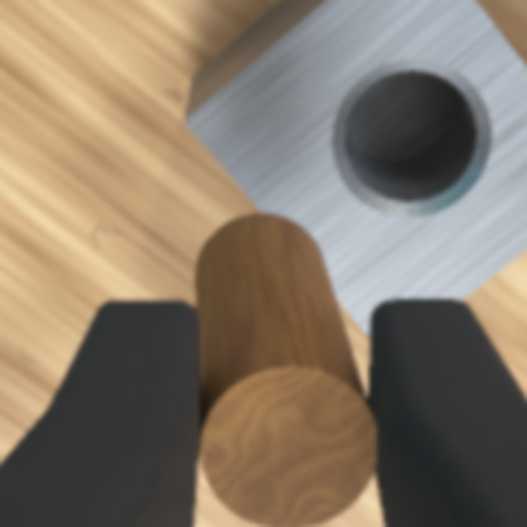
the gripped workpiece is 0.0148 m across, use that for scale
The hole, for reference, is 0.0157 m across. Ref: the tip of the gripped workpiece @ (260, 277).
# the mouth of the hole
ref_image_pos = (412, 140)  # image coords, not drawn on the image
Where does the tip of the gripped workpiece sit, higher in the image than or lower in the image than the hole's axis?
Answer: Lower
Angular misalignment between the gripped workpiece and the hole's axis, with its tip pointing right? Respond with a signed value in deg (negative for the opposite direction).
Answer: -2
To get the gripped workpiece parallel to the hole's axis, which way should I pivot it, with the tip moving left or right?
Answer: Right
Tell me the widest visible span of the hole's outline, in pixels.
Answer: 136 px
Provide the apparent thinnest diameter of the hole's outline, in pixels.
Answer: 130 px
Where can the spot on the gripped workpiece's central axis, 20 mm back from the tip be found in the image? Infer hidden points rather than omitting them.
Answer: (270, 337)
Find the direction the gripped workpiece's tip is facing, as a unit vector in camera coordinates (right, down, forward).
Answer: [-0.06, -0.37, 0.93]
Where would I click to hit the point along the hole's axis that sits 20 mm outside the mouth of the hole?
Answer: (431, 181)
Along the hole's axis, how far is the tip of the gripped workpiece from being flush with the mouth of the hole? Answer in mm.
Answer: Hard to tell when looking along the axis: about 2 to 21 mm. A side view would help.
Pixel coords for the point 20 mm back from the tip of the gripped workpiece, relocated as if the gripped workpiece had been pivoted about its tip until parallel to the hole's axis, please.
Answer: (262, 336)
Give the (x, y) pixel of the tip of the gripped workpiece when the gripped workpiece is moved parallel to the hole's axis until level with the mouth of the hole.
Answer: (259, 245)
